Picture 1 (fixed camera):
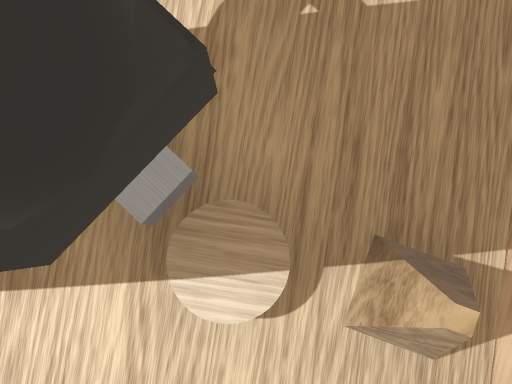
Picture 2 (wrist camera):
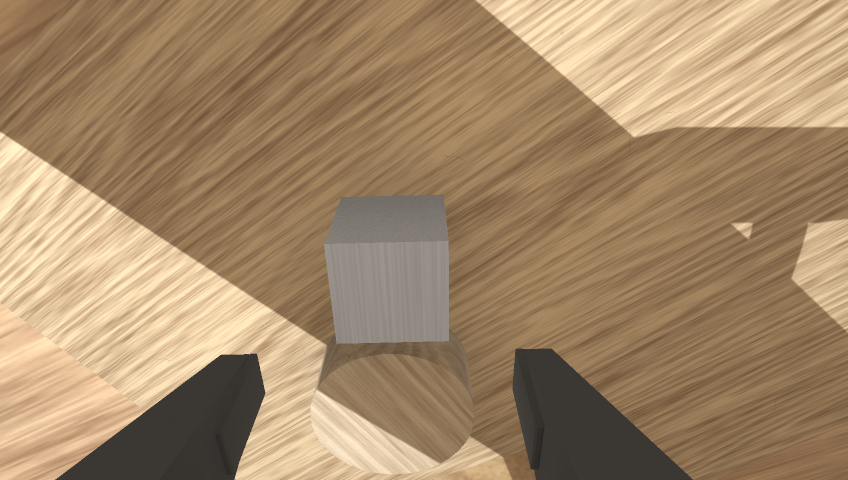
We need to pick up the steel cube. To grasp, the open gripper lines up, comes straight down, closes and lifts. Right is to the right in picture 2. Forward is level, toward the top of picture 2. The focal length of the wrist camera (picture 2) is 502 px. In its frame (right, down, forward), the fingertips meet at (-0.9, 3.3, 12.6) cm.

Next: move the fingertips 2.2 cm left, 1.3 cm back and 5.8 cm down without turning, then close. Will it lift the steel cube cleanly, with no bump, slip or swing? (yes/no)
no

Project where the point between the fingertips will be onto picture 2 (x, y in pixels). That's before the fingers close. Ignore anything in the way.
(337, 289)

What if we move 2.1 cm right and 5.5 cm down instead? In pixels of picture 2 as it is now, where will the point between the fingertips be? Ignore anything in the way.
(457, 261)

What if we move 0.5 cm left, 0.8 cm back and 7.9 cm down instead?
(388, 250)

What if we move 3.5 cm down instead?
(394, 294)

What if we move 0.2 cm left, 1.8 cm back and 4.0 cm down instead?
(390, 331)

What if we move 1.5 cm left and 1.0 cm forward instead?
(324, 337)

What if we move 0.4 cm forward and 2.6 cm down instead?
(392, 300)

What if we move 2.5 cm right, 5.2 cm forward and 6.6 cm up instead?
(615, 424)
